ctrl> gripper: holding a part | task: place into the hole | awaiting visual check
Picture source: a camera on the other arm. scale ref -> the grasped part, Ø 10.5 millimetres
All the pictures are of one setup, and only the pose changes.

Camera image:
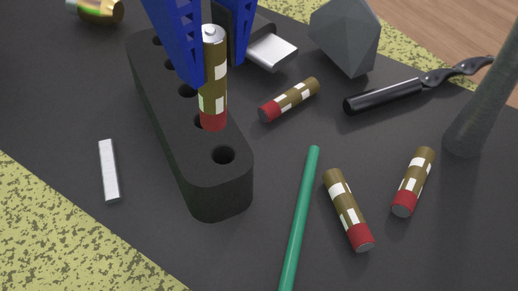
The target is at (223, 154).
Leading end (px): (213, 122)

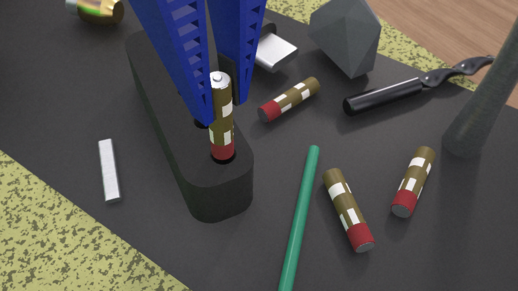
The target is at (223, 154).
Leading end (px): (222, 151)

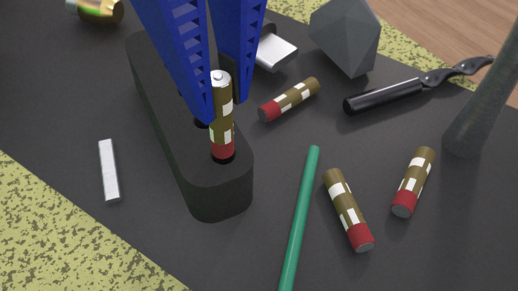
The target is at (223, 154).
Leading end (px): (222, 150)

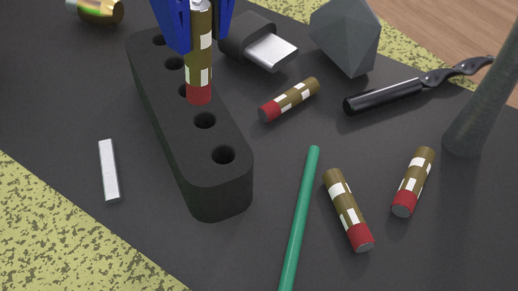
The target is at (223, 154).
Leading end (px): (198, 97)

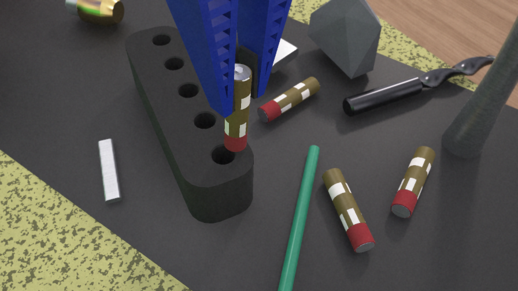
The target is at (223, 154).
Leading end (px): (235, 143)

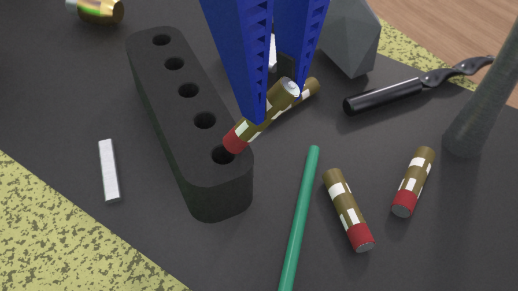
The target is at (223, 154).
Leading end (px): (231, 145)

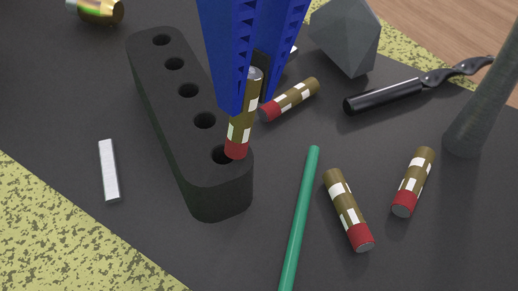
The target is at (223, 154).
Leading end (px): (235, 152)

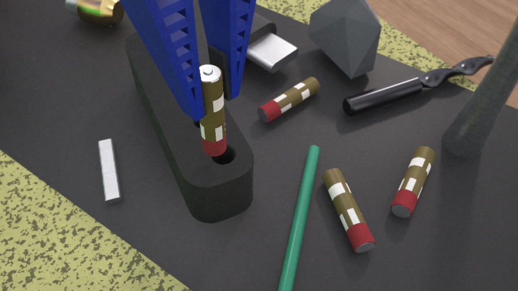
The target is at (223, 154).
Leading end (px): (214, 147)
